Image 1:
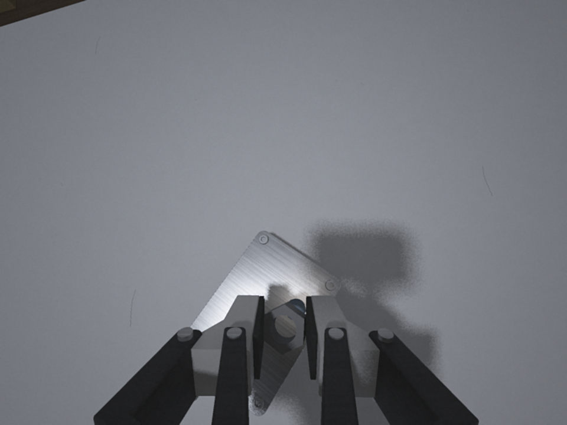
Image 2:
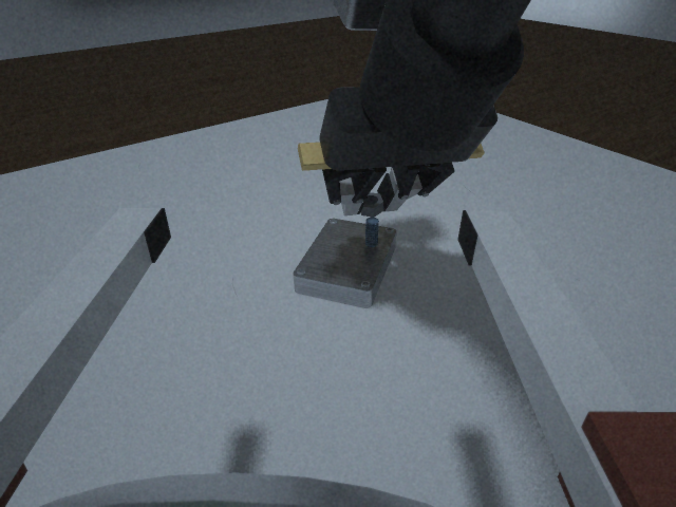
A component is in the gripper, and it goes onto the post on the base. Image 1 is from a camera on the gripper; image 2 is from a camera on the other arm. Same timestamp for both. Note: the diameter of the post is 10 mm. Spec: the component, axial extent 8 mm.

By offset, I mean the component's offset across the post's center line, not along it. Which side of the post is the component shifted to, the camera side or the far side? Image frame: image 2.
The camera side, 5.9 mm.
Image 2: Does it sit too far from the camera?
No.
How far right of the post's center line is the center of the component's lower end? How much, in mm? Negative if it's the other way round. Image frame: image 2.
-1.2
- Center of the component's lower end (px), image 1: (287, 324)
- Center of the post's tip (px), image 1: (295, 309)
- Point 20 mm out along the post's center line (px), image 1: (293, 312)
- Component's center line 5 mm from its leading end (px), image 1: (284, 327)
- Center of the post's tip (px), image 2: (372, 220)
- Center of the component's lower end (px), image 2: (371, 209)
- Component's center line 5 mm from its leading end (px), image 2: (370, 203)
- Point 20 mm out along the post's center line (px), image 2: (373, 196)
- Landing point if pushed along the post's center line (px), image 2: (370, 224)
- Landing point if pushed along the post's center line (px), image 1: (288, 321)
